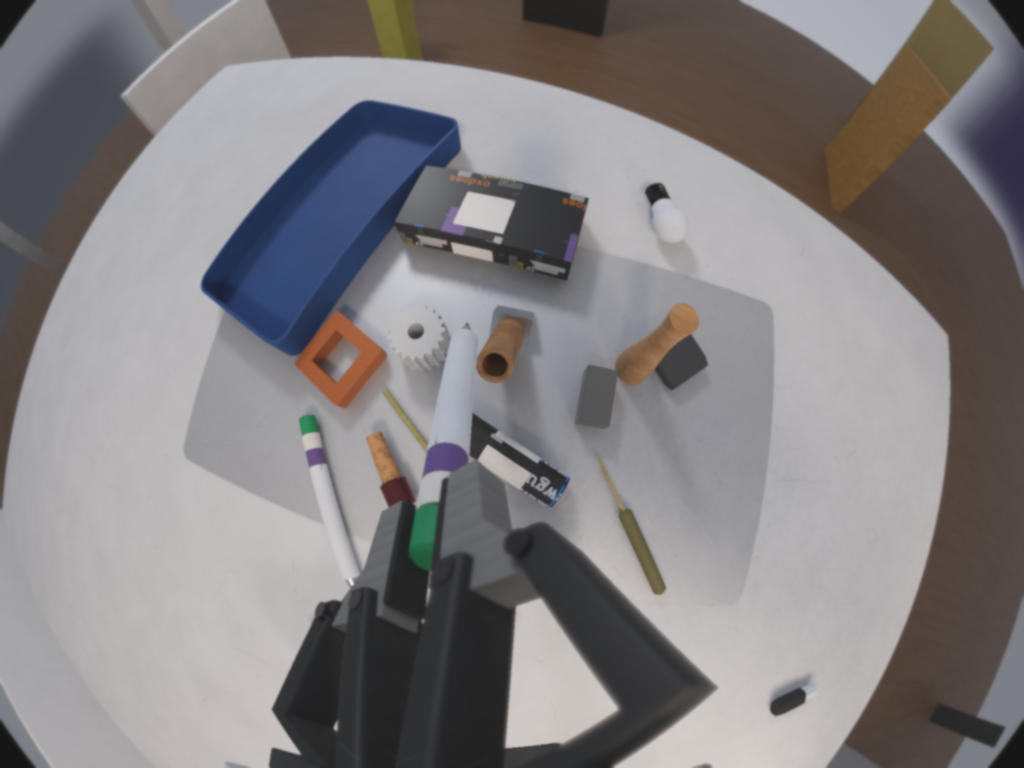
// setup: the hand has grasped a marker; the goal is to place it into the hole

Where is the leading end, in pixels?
[467, 323]

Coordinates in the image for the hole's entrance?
[494, 366]

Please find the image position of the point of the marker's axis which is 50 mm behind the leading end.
[458, 380]

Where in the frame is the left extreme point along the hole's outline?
[481, 365]

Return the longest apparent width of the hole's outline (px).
26 px

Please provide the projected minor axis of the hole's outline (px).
23 px

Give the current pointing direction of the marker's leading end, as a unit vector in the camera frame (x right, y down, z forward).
[-0.04, -0.54, 0.84]

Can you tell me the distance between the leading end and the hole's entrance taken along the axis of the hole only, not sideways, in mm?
0.3 mm

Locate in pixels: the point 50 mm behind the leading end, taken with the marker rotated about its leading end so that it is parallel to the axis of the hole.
[431, 366]

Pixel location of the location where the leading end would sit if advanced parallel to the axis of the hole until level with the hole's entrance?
[467, 323]

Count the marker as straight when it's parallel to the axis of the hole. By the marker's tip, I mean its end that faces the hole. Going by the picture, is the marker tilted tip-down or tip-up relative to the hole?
tip-up

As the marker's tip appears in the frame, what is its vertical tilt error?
Tip tilted up

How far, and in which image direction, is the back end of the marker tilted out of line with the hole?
10.6° to the right

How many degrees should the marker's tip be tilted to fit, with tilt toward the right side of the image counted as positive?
10.6°

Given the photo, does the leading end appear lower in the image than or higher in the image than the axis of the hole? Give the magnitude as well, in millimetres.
Higher, 21.1 mm
